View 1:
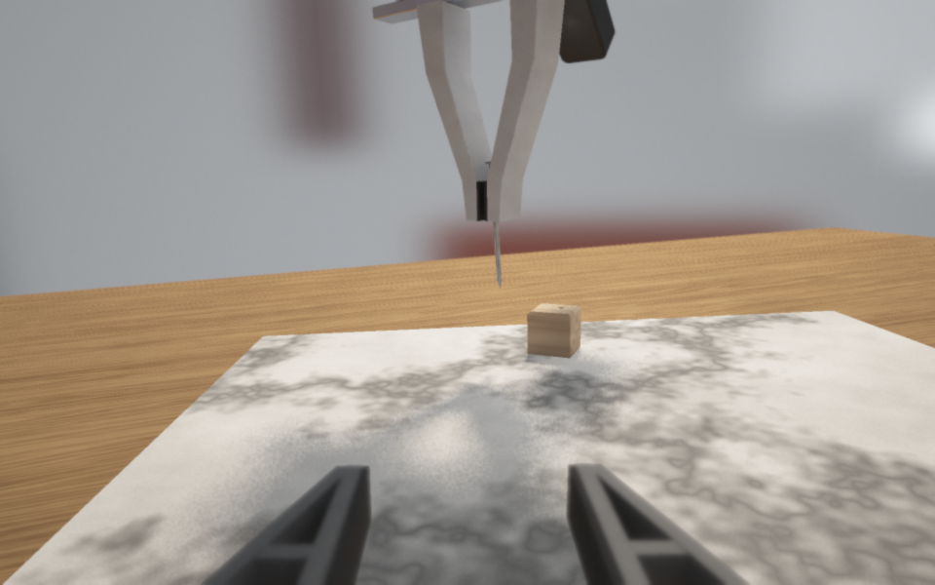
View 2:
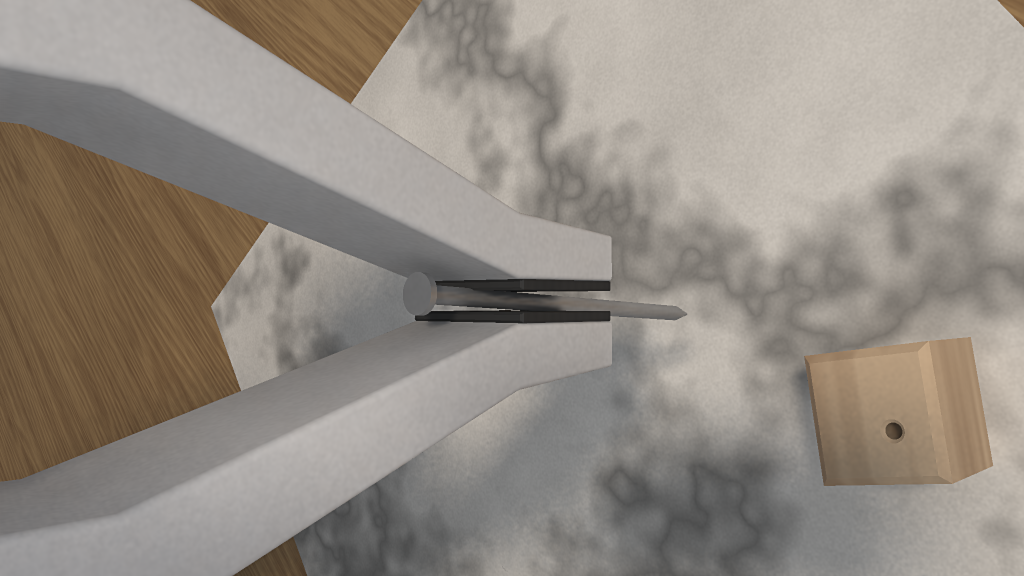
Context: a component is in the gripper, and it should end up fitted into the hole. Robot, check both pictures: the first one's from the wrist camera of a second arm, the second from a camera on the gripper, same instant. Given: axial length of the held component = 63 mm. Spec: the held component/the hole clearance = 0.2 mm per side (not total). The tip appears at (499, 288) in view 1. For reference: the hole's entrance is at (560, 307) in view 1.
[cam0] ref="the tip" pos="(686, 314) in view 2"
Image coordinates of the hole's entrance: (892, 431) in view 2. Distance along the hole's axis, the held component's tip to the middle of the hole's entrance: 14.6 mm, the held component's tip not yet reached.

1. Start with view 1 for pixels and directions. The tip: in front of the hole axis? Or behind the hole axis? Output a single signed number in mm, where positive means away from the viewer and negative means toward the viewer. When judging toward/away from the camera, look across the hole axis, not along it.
-18
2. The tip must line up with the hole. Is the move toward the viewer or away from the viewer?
Away
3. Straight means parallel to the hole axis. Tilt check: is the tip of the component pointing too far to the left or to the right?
right
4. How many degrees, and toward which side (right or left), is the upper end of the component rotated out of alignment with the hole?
3° to the left
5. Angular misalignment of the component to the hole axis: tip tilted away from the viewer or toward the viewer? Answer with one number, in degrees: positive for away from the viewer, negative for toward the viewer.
-1
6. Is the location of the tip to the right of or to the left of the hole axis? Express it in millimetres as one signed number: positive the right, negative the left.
-31
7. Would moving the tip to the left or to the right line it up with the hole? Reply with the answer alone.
Right
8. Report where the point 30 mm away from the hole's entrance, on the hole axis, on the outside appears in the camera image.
(560, 251)
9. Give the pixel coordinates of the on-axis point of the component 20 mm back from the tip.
(497, 249)
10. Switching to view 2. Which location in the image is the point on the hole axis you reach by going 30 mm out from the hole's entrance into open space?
(811, 453)
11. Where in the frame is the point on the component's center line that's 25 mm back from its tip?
(599, 307)
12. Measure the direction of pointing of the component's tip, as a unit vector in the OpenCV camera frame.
[0.69, 0.06, 0.72]
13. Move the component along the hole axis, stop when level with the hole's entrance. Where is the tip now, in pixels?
(728, 313)
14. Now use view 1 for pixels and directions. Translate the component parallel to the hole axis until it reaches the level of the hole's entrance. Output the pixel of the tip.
(500, 316)
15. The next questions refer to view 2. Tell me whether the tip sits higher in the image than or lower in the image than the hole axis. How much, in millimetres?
24 mm higher
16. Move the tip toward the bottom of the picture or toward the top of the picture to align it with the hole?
Down
